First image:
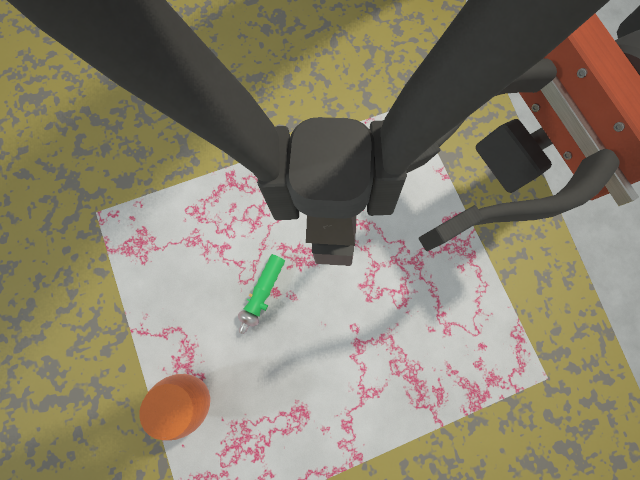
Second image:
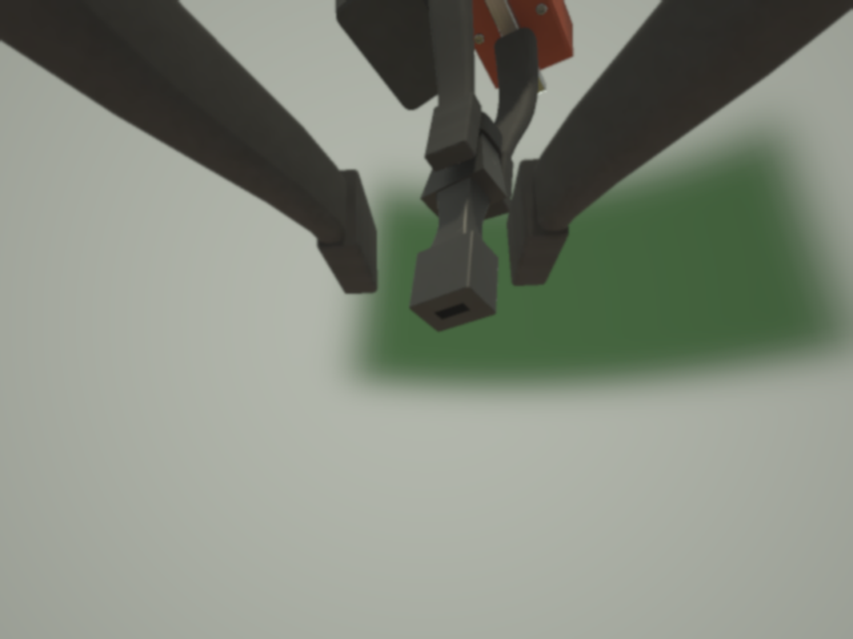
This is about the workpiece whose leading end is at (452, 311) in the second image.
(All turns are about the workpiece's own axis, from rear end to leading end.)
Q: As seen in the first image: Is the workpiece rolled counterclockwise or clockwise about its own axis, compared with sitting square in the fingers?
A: clockwise
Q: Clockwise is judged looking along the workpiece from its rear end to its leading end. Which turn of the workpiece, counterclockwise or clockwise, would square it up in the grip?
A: counterclockwise
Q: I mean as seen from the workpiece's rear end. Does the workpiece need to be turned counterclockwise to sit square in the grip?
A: yes
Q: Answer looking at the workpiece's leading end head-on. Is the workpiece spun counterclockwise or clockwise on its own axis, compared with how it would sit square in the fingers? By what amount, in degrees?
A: 6.3° counterclockwise
